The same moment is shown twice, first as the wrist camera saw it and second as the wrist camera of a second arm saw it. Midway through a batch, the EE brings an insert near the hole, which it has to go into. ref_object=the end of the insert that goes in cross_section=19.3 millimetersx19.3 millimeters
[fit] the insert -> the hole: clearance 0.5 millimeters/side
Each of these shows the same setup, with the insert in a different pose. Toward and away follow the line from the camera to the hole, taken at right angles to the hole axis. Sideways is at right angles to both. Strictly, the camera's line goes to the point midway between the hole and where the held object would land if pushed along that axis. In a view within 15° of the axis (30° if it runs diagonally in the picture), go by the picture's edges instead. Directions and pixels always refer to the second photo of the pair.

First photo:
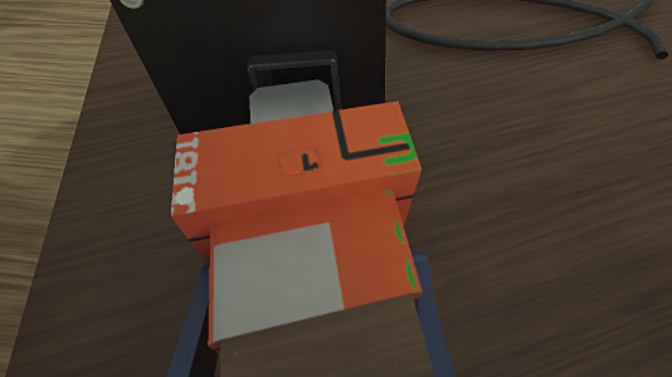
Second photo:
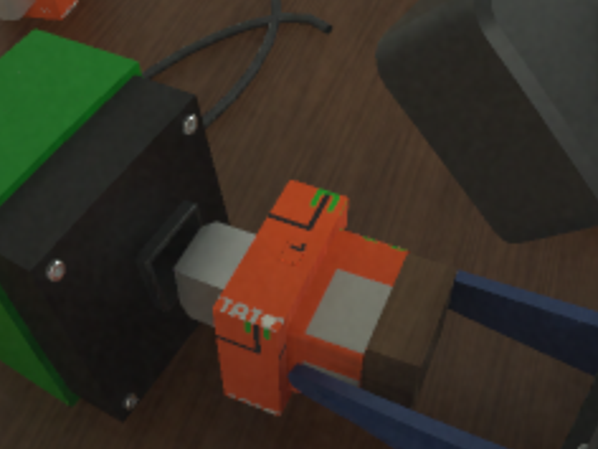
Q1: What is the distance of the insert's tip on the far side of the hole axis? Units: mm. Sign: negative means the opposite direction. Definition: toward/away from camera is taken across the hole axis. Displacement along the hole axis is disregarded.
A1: -2

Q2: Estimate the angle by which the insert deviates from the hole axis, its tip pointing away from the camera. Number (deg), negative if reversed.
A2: -9
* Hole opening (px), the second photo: (181, 259)

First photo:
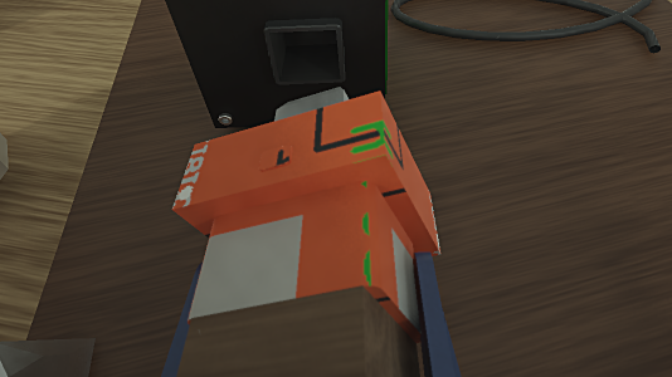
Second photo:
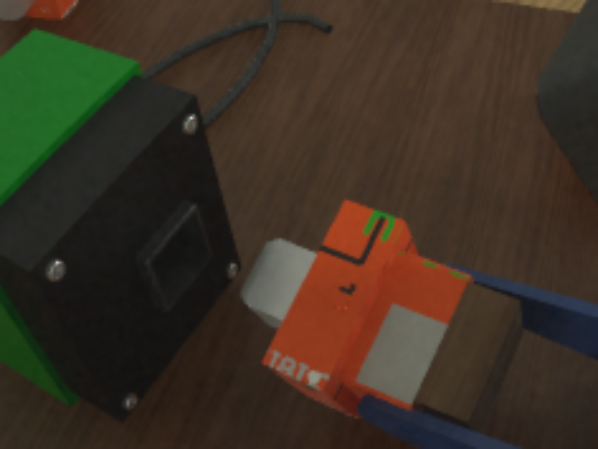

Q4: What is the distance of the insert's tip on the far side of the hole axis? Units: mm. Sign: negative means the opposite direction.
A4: 5

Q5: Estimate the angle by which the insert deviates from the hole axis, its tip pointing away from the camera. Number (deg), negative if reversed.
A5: 0
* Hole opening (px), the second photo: (181, 259)

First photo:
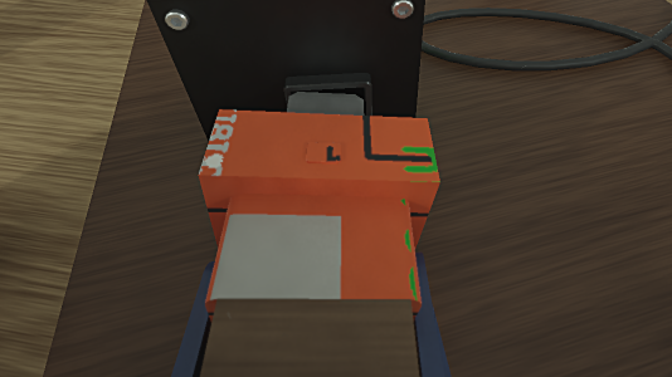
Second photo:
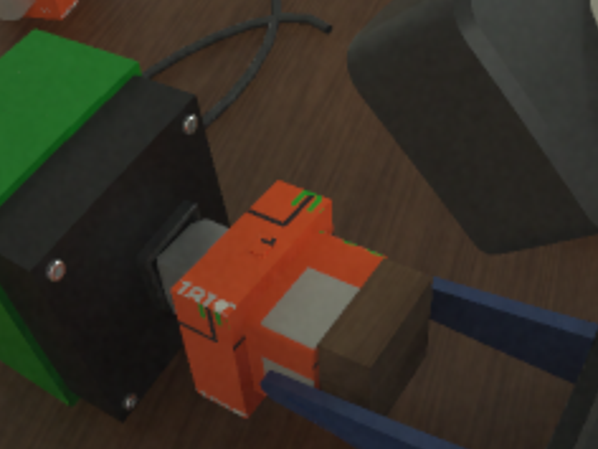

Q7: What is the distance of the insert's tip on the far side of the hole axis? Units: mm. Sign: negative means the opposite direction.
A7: -2

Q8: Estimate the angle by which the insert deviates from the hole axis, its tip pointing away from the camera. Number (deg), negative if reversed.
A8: 1
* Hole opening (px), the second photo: (181, 259)

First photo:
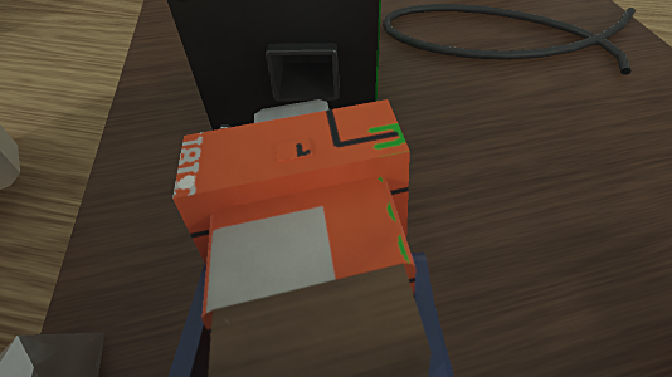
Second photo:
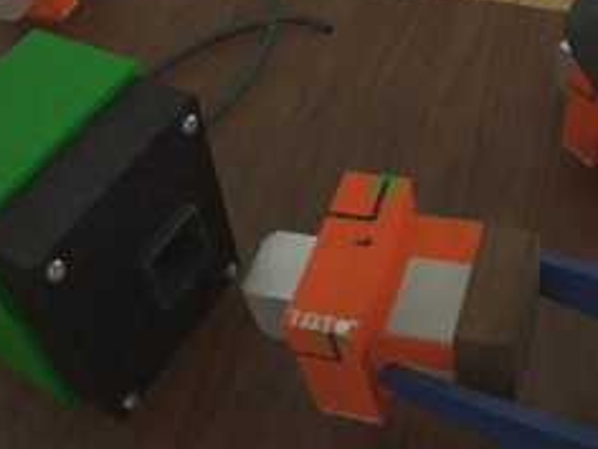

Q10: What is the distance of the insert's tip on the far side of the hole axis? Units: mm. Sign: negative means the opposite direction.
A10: -6

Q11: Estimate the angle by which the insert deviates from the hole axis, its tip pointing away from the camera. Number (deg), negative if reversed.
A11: 0
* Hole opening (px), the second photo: (181, 259)

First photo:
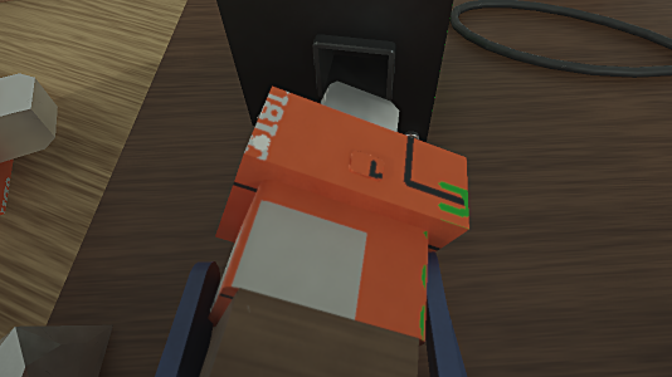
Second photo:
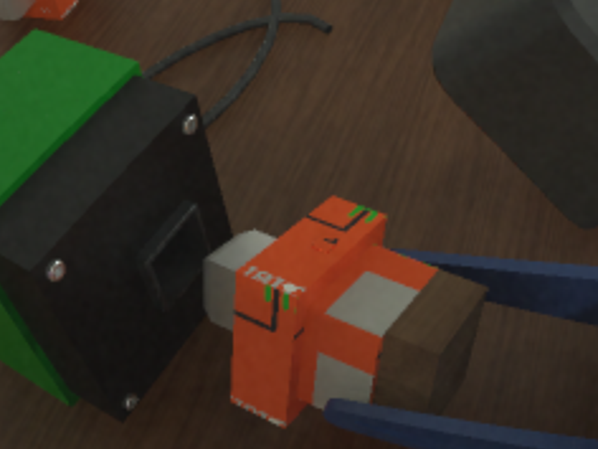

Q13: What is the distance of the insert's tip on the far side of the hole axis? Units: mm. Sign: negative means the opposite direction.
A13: 1

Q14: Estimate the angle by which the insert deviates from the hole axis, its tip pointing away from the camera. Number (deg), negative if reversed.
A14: 0
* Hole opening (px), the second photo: (181, 259)
